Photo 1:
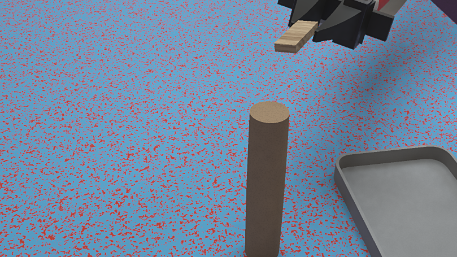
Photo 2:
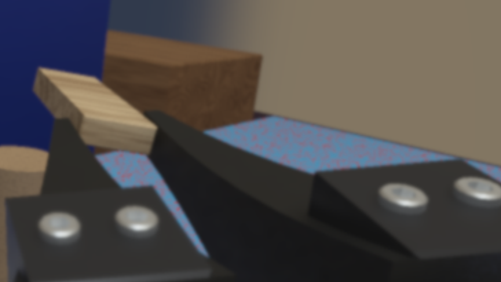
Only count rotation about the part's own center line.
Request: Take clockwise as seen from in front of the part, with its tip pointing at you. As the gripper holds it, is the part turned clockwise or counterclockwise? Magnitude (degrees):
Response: Counterclockwise, 15°

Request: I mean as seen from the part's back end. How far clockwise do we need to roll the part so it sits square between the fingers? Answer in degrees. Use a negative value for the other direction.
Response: -15

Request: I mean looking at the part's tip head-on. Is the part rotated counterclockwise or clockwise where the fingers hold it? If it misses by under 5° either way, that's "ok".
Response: Counterclockwise

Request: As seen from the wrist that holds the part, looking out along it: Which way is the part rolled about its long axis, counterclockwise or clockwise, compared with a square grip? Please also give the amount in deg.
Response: Clockwise, 15°

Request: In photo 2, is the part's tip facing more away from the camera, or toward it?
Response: Away
